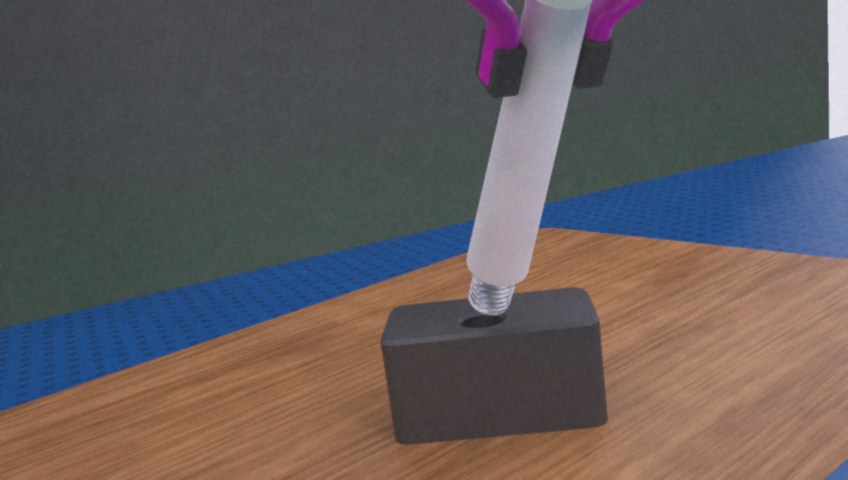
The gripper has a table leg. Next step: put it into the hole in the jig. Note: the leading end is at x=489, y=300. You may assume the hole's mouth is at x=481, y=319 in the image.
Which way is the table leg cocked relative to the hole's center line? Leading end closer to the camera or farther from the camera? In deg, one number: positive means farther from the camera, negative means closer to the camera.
30
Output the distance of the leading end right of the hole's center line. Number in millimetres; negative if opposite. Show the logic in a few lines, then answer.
Leading end at x=489, y=300, hole at x=481, y=319
Gap along the axis ≈ 9.9 mm
Pushed straight in, it lands at x=491, y=325
Its miss has a component of 9.2 px right
Scale that way ≈ 2.61 px/mm
Offset = 9.2 / 2.61 = 3.5 mm
So: 3.5
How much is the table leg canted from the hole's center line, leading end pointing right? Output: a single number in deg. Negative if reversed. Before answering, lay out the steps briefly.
Leading end at x=489, y=300
50 mm back along its center line: x=512, y=199
If it were straight, that would be at x=473, y=169
The difference has a component of 33.2 px right
At about 2.89 px/mm, that's 33.2 / 2.89 = 11.5 mm
Its upper end leans asin(11.5 / 50) = 13° that way, so its leading end points left
So: -13
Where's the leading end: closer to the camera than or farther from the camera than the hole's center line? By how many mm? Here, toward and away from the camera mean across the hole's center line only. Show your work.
Leading end at x=489, y=300, hole at x=481, y=319
Gap along the axis ≈ 9.9 mm
Pushed straight in, it lands at x=491, y=325
Its miss has a component of 7.6 px closer to the camera
Scale that way ≈ 0.86 px/mm
Offset = 7.6 / 0.86 = 8.8 mm
So: 8.8 mm closer
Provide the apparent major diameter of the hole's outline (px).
43
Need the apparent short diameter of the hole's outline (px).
14
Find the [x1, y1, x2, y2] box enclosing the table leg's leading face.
[470, 286, 507, 315]
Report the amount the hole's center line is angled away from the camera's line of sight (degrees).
71
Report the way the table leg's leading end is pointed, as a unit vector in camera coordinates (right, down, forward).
[-0.11, 0.72, 0.68]
